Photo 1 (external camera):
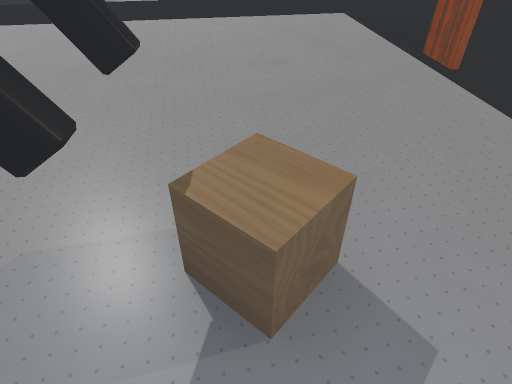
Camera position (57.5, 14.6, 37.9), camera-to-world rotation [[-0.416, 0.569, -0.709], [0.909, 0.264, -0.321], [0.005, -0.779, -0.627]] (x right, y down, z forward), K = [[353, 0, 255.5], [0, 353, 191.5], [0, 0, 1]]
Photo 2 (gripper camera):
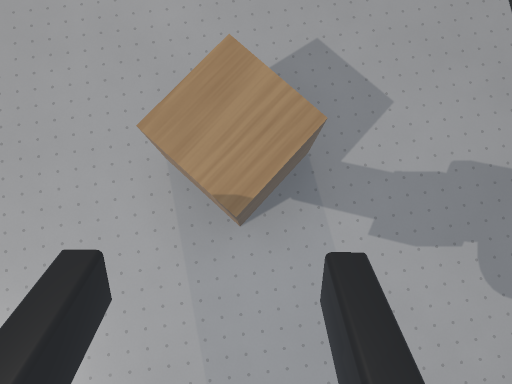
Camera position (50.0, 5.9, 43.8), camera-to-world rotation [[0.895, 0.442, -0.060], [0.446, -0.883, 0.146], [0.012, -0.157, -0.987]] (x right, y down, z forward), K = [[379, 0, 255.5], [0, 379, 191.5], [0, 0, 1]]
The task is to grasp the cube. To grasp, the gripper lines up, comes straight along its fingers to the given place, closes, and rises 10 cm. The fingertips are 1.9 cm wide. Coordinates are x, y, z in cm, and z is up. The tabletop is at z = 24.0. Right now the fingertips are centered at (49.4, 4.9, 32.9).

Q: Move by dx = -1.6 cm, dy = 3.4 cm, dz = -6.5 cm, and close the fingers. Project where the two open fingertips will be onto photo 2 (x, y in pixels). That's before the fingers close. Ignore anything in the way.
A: (166, 185) and (295, 186)

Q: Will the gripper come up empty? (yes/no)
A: yes
